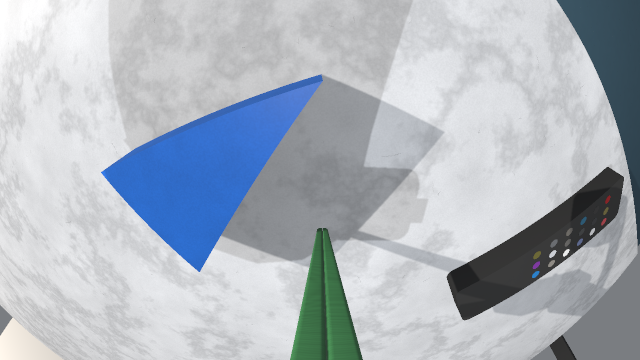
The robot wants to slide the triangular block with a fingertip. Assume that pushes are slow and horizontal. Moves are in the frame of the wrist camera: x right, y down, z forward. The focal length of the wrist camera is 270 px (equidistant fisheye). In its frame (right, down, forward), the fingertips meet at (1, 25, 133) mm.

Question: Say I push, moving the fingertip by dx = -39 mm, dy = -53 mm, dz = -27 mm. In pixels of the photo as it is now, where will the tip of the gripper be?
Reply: (229, 114)

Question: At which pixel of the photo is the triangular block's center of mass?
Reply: (201, 172)

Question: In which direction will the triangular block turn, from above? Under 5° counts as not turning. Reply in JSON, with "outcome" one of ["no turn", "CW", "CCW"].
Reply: {"outcome": "CCW"}
